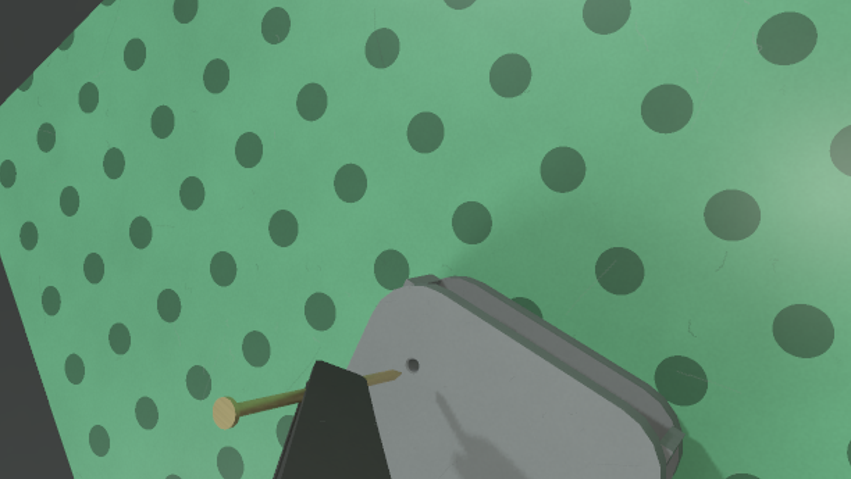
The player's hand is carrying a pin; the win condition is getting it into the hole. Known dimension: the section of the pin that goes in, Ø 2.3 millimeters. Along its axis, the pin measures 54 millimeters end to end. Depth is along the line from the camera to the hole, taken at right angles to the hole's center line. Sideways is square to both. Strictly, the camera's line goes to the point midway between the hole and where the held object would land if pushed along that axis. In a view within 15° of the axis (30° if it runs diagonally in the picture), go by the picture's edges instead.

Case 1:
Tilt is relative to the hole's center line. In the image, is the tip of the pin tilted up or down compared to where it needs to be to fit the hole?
down

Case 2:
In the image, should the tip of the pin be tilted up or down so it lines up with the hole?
up

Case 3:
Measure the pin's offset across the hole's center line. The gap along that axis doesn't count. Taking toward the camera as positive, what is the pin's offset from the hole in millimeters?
2.1 mm

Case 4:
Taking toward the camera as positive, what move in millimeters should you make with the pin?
-2.1 mm

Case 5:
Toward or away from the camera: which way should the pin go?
Away from the camera
